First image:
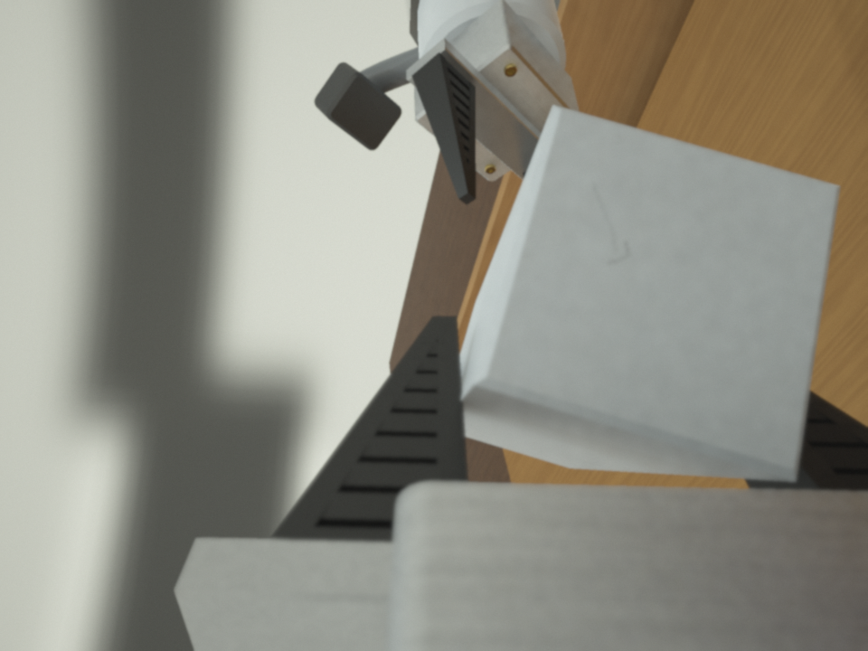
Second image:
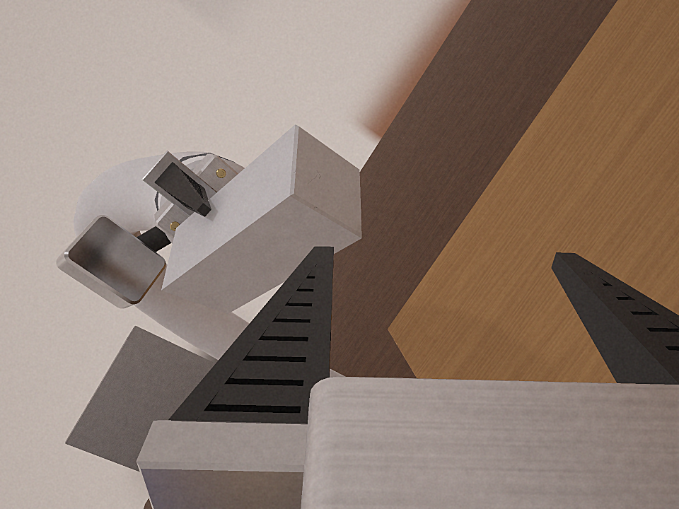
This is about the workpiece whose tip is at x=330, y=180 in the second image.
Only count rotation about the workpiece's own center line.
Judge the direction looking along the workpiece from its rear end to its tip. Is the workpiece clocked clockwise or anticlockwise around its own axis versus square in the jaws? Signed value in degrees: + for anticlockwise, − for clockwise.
-15

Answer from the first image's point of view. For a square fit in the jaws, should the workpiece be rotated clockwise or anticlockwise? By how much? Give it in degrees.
Anticlockwise, 15°

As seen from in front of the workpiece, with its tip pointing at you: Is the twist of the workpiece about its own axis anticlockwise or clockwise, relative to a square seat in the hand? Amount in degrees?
Anticlockwise, 15°

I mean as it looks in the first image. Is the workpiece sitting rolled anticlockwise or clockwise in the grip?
Clockwise
